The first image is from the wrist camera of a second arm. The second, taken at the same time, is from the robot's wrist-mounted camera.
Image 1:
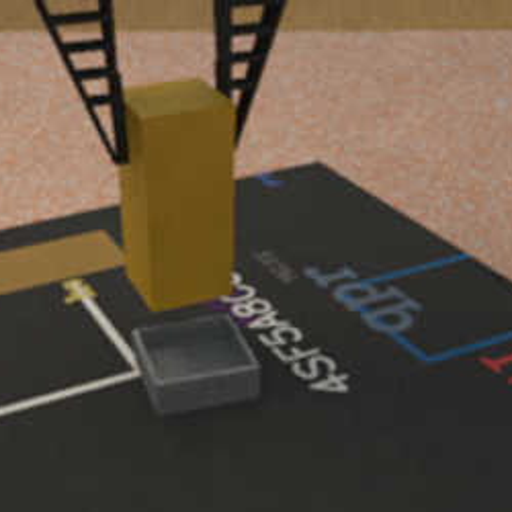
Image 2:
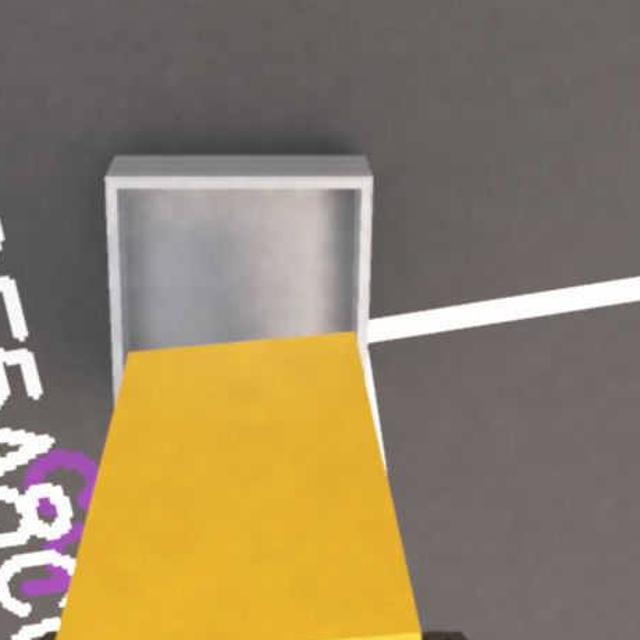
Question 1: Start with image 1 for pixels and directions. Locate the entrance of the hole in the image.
(194, 347)
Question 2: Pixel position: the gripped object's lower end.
(178, 285)
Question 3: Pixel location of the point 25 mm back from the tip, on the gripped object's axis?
(175, 205)
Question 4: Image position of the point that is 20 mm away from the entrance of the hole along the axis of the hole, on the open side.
(192, 288)
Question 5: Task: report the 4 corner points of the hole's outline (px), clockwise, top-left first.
(137, 330), (225, 316), (254, 364), (159, 381)
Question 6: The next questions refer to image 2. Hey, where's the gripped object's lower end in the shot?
(252, 443)
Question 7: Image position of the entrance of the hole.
(239, 303)
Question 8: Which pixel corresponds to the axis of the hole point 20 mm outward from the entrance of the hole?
(237, 368)
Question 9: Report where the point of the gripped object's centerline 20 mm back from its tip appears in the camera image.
(252, 538)
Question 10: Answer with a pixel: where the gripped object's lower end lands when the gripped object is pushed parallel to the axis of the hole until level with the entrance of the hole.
(252, 385)
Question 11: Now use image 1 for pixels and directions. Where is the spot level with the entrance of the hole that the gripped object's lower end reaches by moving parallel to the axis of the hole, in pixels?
(179, 329)
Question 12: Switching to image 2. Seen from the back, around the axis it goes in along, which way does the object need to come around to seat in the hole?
Clockwise
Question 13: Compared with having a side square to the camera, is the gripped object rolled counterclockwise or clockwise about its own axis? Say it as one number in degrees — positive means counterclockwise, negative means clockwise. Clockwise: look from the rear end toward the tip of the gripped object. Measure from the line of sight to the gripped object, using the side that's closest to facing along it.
6
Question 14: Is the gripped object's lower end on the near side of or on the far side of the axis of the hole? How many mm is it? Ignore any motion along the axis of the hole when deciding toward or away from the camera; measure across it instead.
11.2 mm to the far side
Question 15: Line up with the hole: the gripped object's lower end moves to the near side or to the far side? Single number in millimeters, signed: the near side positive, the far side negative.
11.2
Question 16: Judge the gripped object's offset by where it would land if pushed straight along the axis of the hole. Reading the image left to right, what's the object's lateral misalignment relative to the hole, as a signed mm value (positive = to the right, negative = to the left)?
+1.8 mm
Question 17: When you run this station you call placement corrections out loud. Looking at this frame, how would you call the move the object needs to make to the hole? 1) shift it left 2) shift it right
1
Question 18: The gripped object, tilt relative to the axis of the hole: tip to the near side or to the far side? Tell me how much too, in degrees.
0°
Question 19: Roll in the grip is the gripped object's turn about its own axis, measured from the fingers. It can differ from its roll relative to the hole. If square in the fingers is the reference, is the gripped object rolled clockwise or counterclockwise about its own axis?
Counterclockwise
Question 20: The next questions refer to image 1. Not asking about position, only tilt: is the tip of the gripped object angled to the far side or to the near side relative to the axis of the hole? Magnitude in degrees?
0°
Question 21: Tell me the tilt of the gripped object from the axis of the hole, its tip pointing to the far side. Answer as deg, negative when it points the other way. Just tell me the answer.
0
